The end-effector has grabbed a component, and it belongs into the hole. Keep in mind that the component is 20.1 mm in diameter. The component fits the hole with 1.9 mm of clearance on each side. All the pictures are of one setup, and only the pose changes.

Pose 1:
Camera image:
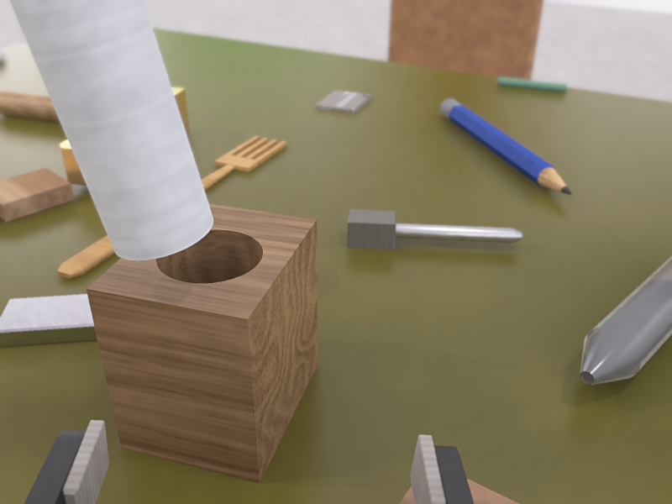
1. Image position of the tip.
(164, 232)

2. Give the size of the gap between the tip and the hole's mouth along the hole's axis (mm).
13.3 mm

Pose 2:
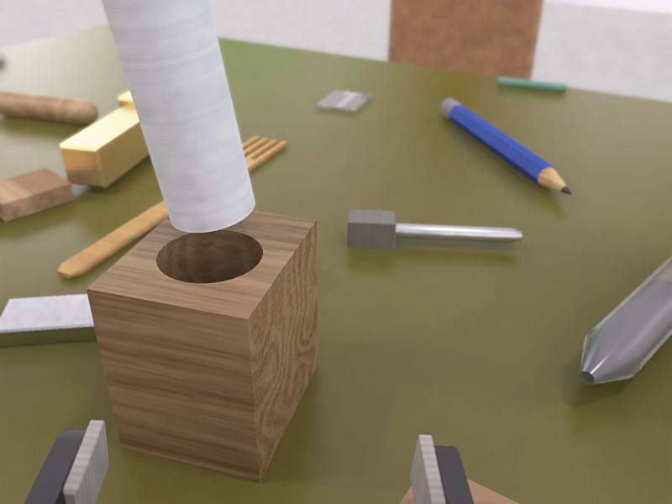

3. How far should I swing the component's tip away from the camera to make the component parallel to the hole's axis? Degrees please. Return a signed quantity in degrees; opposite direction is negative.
-1

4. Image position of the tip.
(213, 210)

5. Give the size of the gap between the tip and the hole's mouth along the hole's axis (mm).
6.3 mm

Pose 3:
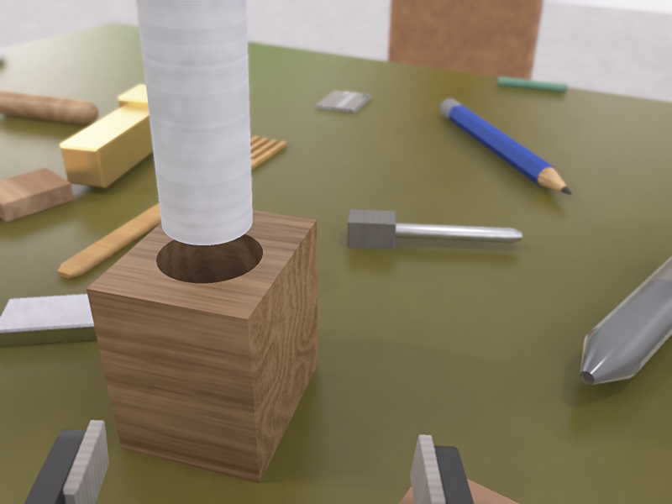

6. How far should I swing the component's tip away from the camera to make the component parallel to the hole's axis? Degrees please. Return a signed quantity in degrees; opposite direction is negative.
-3

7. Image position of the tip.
(207, 221)

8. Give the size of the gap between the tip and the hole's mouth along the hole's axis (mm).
7.2 mm

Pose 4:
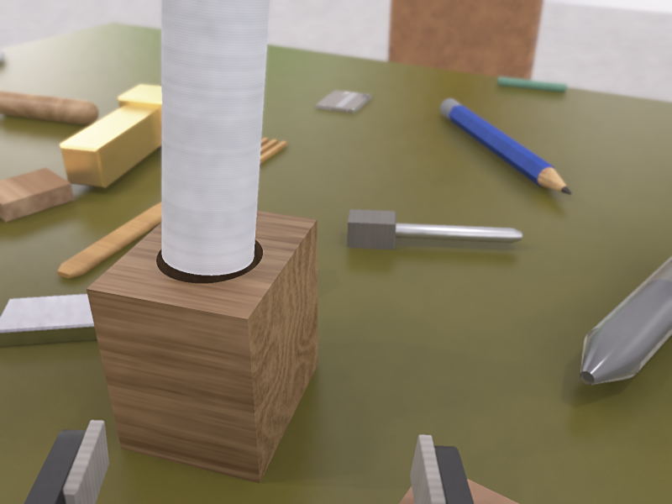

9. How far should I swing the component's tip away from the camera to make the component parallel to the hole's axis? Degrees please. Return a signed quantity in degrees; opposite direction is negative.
4

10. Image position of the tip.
(208, 254)

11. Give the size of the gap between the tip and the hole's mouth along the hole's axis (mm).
1.5 mm

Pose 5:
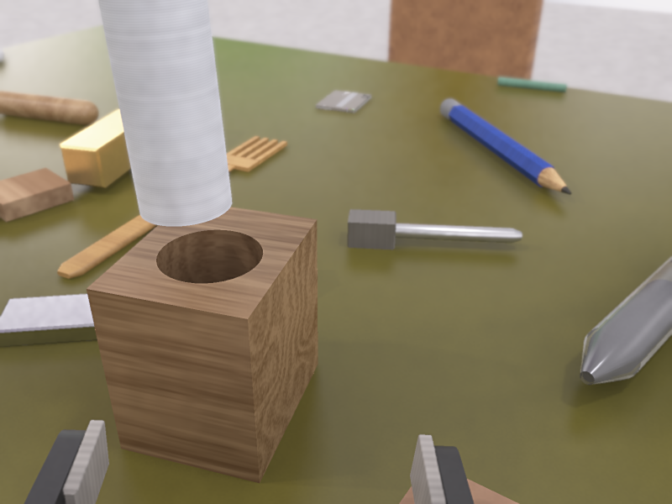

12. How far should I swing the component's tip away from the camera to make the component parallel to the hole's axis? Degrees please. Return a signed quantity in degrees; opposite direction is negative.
2

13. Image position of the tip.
(186, 205)

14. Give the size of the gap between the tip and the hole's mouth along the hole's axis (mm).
11.3 mm

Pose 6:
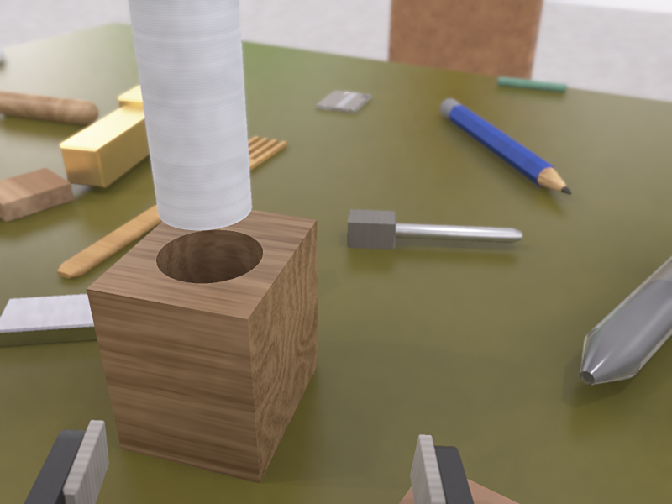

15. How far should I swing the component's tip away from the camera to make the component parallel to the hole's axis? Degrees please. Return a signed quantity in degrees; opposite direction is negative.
0

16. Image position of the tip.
(205, 208)

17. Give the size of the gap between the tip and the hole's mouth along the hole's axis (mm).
11.7 mm

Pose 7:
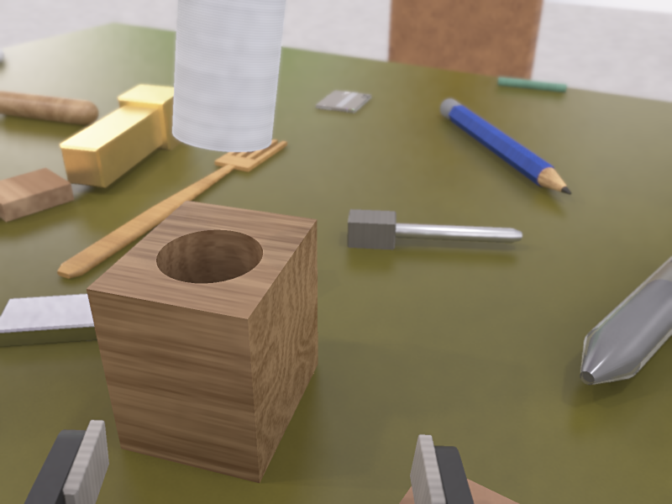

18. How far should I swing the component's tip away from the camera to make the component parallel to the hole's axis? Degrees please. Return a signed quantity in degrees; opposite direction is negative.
4

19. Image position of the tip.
(222, 136)

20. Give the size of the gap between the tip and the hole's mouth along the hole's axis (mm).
28.3 mm

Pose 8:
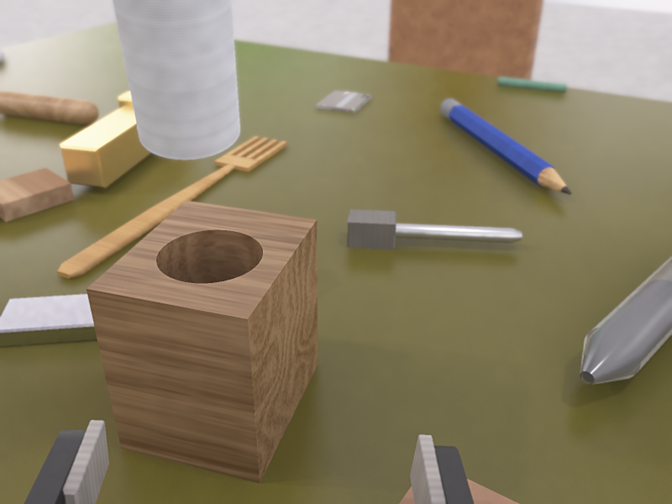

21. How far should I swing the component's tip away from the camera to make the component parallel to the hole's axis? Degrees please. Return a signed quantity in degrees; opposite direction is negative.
-13

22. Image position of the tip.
(190, 130)

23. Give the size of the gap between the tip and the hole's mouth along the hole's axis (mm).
30.2 mm
